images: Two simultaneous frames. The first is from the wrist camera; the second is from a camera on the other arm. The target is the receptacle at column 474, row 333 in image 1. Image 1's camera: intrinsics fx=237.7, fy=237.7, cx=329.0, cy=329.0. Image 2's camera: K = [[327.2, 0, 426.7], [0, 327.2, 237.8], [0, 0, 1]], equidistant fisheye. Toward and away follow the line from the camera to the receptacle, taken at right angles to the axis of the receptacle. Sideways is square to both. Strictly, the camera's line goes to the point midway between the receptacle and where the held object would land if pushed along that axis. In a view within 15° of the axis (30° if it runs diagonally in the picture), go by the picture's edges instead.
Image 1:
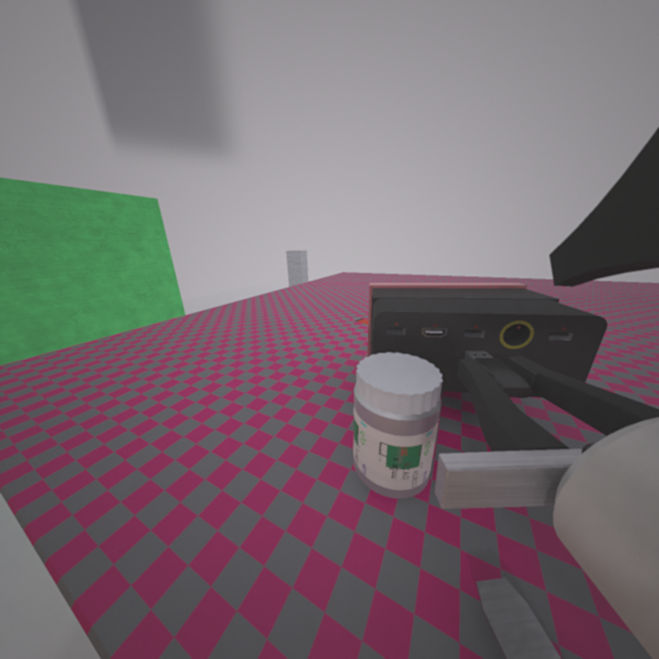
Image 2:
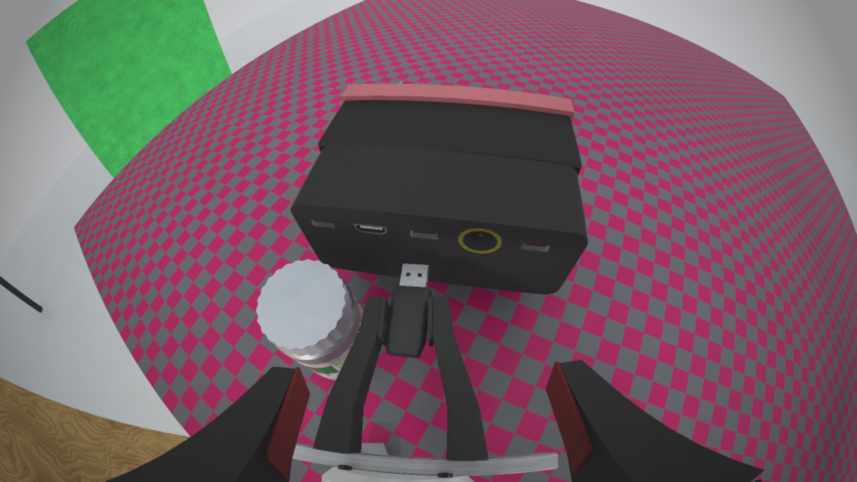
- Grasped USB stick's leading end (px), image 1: (474, 354)
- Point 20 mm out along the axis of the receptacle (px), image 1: (488, 345)
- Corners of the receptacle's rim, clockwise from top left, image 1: (464, 330), (485, 330), (483, 337), (463, 336)
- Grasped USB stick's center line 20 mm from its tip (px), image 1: (491, 369)
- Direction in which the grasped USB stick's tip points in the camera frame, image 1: [0.10, -0.34, 0.94]
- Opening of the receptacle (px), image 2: (424, 235)
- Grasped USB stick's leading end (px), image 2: (416, 266)
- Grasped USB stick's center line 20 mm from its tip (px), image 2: (410, 306)
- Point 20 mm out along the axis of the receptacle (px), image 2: (415, 273)
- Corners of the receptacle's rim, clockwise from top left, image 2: (410, 230), (437, 233), (437, 239), (411, 236)
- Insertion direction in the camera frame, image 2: [0.17, -0.82, 0.55]
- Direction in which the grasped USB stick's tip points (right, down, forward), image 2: [0.11, -0.82, 0.56]
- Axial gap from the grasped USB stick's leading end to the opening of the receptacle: 11.2 mm
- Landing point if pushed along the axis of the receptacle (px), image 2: (420, 246)
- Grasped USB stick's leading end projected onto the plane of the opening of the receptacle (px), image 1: (468, 346)
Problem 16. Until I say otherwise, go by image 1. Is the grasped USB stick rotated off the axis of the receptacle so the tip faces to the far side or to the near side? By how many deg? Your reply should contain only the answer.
2° to the near side
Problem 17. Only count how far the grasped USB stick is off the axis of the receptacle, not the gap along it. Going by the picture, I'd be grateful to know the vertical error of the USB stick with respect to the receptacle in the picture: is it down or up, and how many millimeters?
Down, 8.7 mm
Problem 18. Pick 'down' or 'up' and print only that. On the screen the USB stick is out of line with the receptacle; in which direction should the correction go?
up
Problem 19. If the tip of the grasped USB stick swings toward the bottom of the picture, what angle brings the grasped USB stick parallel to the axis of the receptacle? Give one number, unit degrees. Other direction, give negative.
-3
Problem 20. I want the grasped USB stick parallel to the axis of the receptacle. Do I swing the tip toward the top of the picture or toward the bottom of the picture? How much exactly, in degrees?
3° up
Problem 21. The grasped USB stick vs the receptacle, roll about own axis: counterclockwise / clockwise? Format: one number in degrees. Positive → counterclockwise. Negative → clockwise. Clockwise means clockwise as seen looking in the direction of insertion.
2
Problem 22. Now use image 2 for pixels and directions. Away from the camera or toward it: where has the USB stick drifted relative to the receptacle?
Away from it
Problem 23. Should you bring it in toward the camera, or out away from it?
In toward the camera
